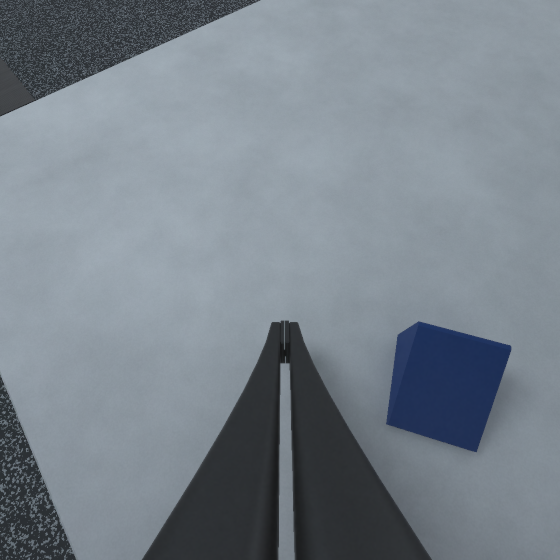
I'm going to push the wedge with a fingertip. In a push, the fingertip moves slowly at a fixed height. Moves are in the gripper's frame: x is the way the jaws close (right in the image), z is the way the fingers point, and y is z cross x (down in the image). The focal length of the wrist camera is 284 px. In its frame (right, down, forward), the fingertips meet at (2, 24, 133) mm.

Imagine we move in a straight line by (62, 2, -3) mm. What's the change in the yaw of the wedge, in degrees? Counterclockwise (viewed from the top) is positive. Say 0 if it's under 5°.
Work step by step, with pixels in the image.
The push goes from (284, 330) to (419, 338).
In the image, it goes mostly right.
The center of mass is at (442, 374). Projected to the push's height, it's at (450, 372).
The push's line passes above the center of mass.
Pushing right, above the center of mass, turns it clockwise.
Answer: -9

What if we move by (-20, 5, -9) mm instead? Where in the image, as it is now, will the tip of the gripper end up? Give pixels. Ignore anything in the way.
(240, 352)
